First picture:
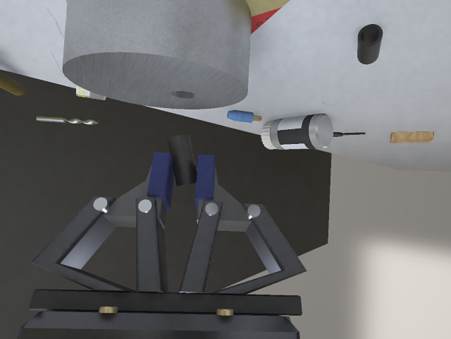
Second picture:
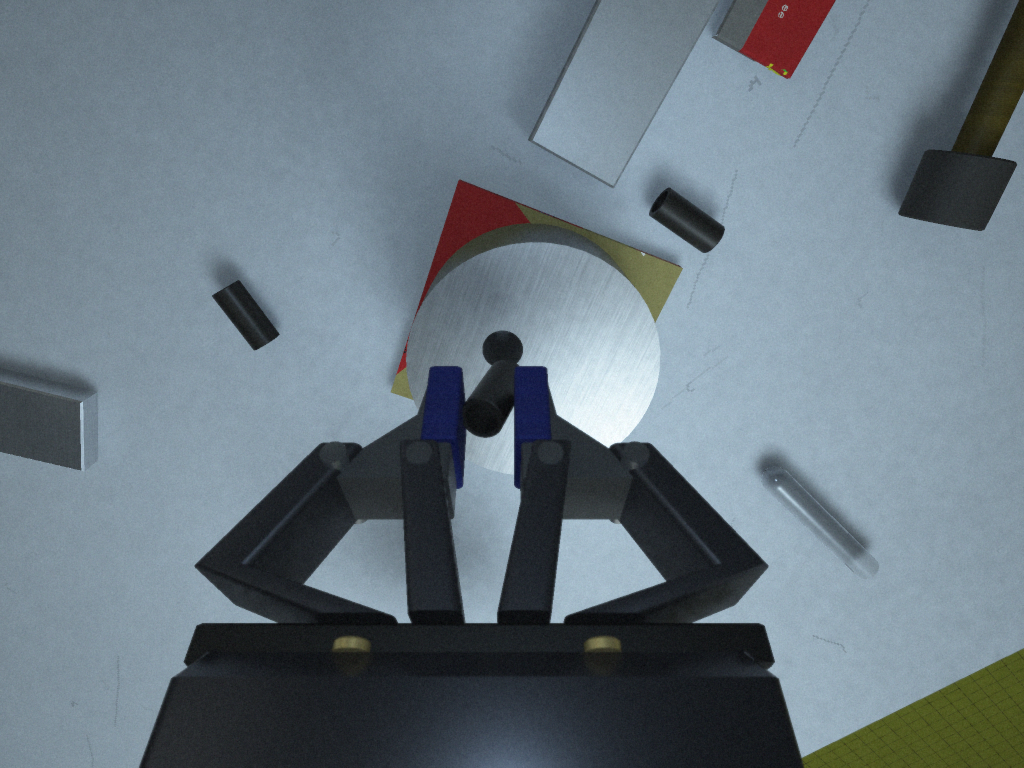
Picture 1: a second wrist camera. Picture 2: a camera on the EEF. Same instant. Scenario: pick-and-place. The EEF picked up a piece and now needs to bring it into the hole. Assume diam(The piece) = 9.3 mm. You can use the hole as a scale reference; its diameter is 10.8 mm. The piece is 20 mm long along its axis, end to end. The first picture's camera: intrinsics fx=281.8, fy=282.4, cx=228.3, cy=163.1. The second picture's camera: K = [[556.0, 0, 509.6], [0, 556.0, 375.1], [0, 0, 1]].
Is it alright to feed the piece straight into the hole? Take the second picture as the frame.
No. Tilt the piece's tail end 14.8° right, pivoting on its tip. Shift the piece 1.2 mm left. Then guide it straight in.
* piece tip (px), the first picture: (178, 137)
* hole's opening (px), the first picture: (183, 94)
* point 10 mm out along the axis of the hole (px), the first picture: (182, 118)
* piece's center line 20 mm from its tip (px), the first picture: (187, 184)
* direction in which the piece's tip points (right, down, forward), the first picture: [-0.20, -0.98, 0.03]
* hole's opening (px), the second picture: (502, 349)
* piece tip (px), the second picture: (506, 377)
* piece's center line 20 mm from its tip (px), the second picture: (481, 418)
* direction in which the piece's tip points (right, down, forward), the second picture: [0.26, -0.41, 0.87]
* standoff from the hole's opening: 17.9 mm
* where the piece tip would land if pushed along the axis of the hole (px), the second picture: (507, 349)
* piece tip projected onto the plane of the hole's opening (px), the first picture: (180, 94)
